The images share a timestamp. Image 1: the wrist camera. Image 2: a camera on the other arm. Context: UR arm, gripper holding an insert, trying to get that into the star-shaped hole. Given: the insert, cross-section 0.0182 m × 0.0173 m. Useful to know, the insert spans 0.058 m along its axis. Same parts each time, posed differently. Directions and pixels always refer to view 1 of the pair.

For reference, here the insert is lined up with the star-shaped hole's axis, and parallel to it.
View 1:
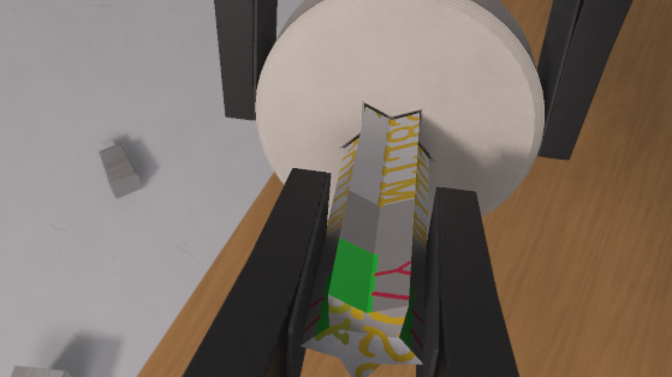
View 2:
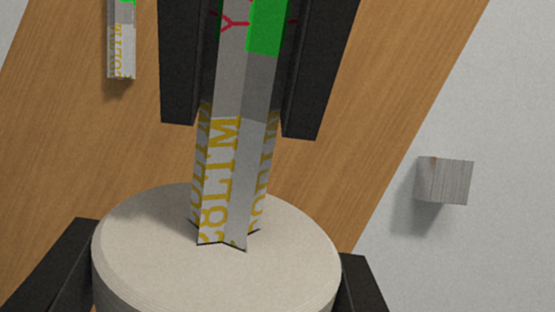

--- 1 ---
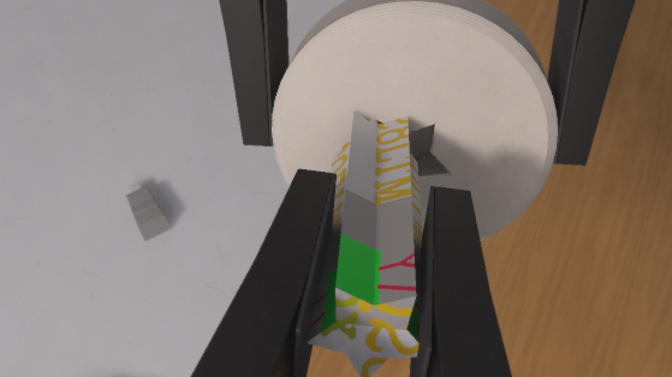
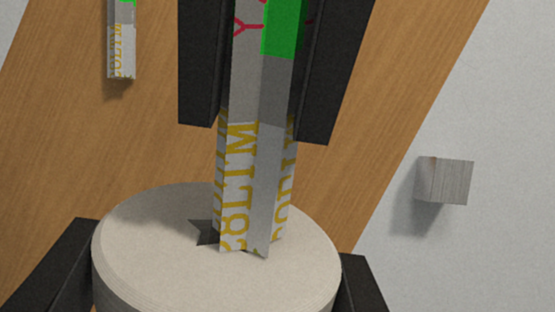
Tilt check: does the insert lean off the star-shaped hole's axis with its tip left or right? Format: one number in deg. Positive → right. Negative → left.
-3
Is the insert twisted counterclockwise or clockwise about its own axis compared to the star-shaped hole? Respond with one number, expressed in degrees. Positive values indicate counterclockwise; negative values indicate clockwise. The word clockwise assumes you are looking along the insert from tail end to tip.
-4
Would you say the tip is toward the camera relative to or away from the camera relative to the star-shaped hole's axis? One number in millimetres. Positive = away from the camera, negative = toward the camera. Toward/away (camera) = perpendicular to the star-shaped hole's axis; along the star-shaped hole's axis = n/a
-2.4
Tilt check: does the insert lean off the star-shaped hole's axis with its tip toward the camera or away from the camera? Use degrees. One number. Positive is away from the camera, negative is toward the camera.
0
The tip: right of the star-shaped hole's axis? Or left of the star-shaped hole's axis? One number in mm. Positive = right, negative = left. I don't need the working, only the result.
-6.1
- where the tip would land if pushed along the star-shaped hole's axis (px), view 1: (377, 144)

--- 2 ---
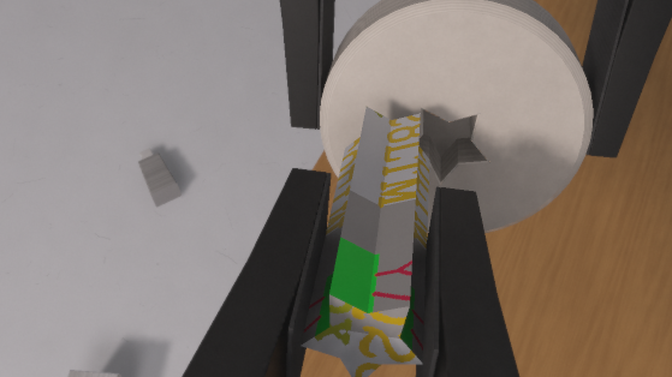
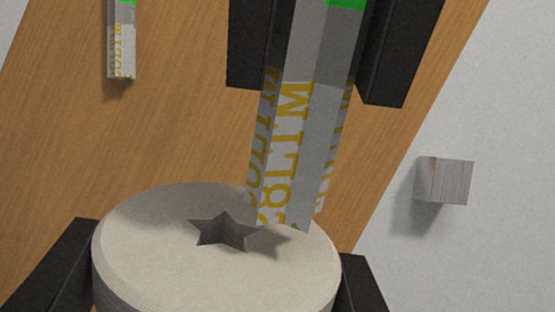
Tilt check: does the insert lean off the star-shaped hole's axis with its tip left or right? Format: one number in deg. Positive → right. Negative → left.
0
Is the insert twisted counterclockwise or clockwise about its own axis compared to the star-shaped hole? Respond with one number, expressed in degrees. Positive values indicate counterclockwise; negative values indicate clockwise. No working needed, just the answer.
-2
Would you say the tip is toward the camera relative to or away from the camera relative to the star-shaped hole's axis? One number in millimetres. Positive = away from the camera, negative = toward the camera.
-6.1
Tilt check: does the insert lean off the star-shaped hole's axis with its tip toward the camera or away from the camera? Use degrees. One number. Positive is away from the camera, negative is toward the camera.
0
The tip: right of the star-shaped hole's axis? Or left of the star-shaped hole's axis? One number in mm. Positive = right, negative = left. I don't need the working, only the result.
-12.4
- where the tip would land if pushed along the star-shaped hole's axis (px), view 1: (391, 118)

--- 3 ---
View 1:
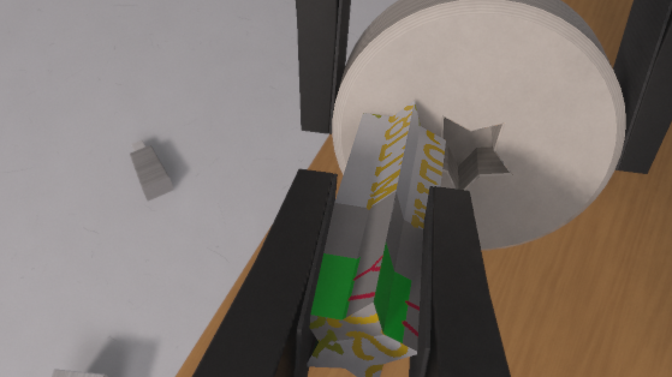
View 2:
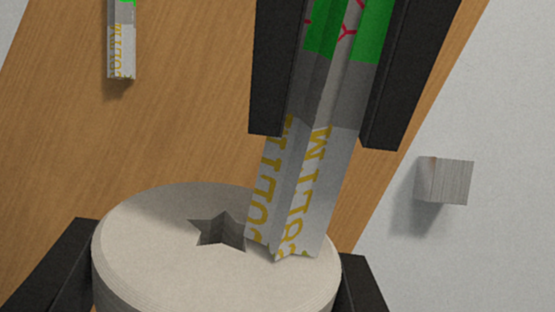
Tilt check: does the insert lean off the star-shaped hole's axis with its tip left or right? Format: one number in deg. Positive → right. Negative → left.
+4
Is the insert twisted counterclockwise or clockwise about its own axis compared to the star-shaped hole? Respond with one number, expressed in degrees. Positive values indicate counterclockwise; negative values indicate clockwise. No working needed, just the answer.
+25
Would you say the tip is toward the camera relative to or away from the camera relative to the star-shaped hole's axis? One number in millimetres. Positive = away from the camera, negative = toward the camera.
-4.5
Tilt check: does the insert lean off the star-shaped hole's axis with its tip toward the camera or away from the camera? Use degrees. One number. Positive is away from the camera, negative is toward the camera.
-2
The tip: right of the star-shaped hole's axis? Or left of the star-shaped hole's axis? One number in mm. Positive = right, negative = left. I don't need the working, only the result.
-14.0
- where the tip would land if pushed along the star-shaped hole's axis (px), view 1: (400, 135)

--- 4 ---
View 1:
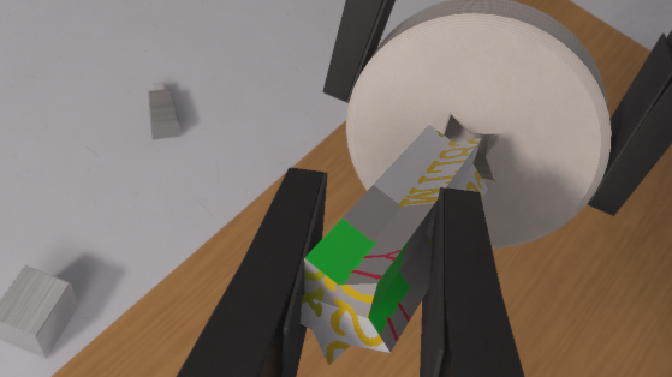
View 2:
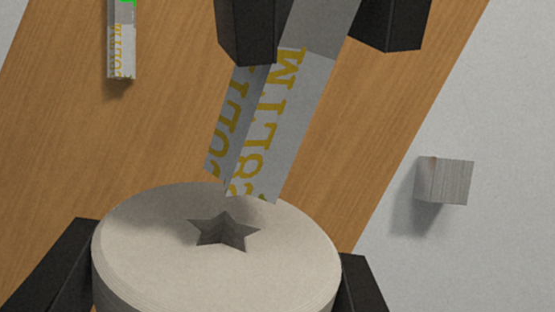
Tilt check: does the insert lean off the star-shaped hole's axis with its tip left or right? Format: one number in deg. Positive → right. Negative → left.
+10
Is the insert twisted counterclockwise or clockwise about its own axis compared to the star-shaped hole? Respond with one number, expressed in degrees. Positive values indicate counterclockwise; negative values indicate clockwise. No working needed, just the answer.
+14
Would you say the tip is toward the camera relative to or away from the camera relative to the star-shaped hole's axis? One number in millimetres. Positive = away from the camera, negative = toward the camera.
-5.7
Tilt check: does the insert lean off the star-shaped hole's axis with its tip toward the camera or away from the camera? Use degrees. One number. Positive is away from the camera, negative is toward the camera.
+2
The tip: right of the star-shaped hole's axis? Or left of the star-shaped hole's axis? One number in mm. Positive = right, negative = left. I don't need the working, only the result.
-2.0
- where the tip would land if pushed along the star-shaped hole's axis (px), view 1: (458, 131)
